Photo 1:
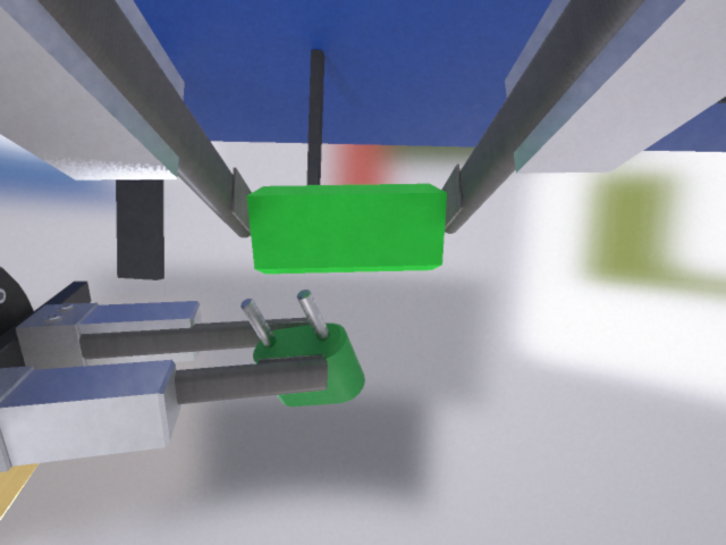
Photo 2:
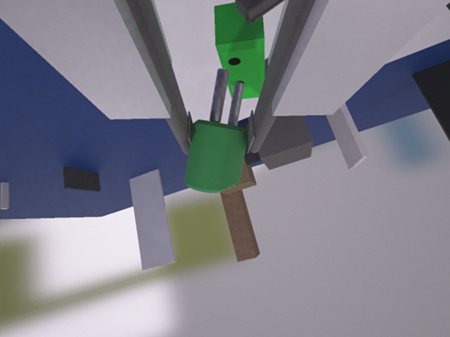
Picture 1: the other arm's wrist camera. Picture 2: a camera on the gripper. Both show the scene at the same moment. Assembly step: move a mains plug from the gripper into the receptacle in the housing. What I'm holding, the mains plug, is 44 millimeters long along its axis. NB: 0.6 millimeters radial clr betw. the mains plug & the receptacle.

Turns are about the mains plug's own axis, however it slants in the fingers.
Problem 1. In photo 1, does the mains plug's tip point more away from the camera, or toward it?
toward

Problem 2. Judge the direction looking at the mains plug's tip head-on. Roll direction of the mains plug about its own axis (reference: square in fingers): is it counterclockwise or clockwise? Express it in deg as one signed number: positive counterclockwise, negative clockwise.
-23.1

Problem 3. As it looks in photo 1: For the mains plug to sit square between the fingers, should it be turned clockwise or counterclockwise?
counterclockwise
